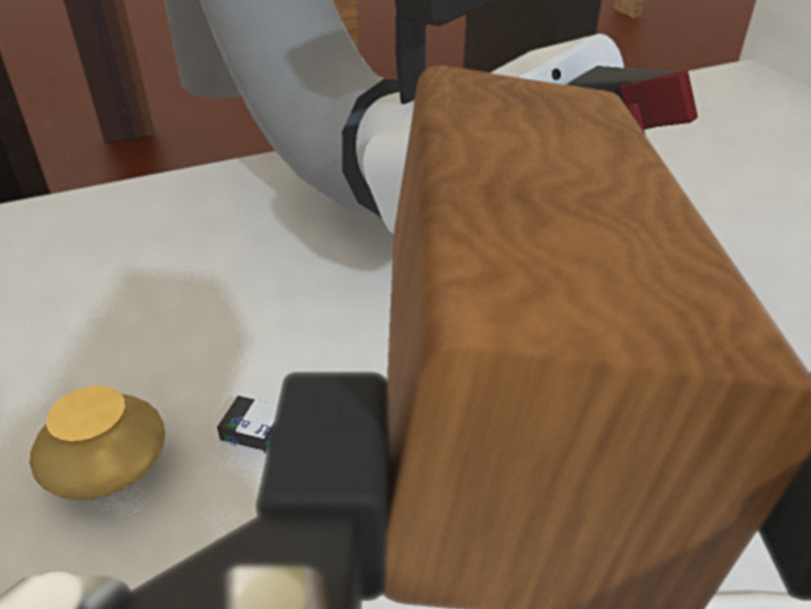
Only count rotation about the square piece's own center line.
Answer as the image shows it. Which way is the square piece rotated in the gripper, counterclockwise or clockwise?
Clockwise
